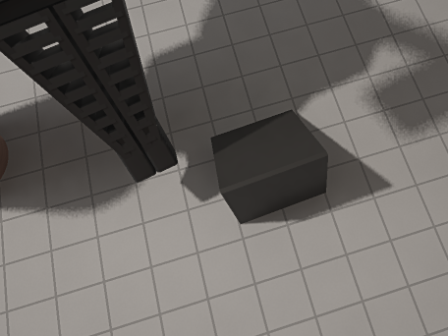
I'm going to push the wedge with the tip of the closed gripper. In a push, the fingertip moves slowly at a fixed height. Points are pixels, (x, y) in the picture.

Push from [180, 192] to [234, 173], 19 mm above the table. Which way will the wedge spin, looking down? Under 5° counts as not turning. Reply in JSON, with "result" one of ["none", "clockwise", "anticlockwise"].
{"result": "none"}

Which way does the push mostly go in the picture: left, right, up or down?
right
